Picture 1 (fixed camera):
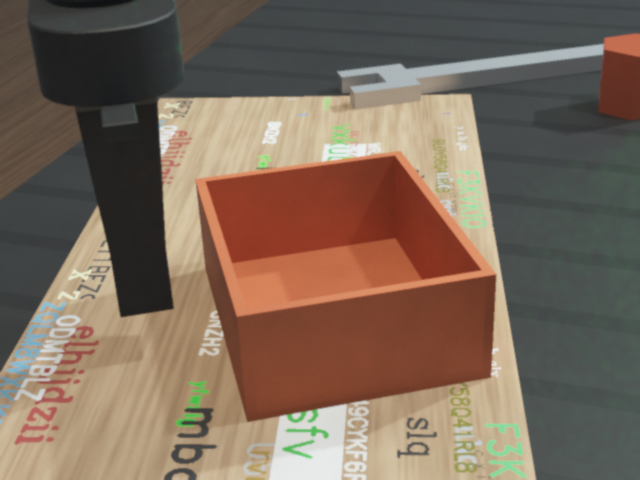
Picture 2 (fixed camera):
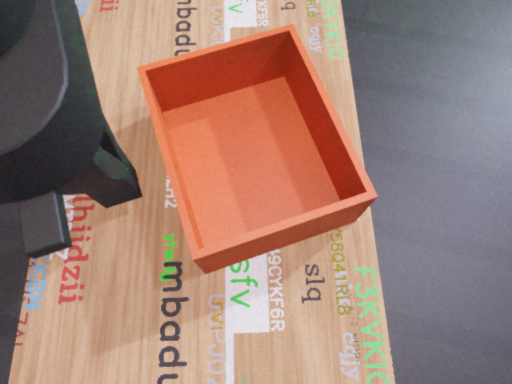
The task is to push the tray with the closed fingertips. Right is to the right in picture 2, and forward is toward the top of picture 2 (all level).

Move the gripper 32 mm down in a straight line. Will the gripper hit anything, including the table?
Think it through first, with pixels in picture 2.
Path of the gripper's tip: (120, 188) to (137, 205)
Height above the table: 23 mm to -9 mm
After 24 mm, a finger hits the table at (116, 206).
Answer: Yes
